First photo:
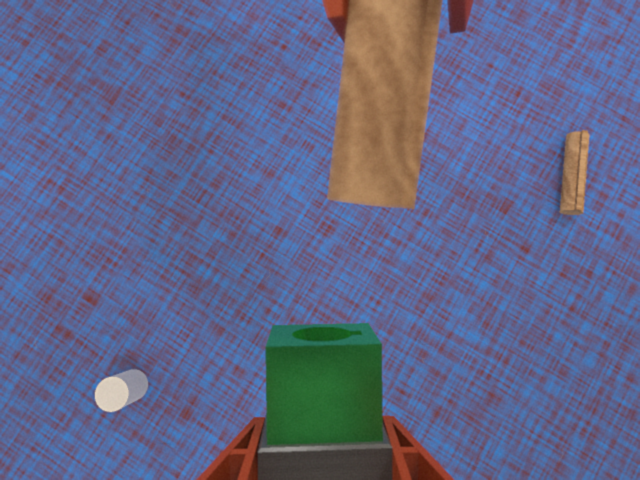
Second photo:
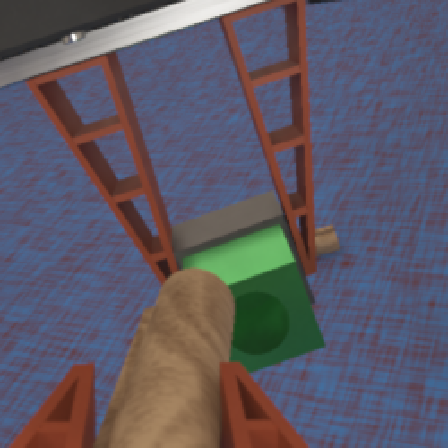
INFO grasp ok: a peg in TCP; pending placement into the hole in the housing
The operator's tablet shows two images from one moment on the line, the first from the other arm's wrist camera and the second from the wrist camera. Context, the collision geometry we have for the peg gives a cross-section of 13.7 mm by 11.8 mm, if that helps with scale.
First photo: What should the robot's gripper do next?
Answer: Tilt the peg's back end 7° left and 6° to the far side, pivoting on its tip. Twist it 3° counterclockwise, as seen from its back end. Shift the peg 7.7 mm left and 19.2 mm to the far side. Then guide it straight in.
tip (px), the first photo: [363, 202]
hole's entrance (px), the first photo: [322, 333]
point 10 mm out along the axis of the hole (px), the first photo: [321, 284]
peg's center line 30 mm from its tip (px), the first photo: [387, 6]
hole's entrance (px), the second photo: [256, 323]
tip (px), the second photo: [195, 306]
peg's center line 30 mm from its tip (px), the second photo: [171, 416]
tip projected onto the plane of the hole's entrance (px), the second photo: [188, 239]
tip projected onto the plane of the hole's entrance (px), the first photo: [365, 362]
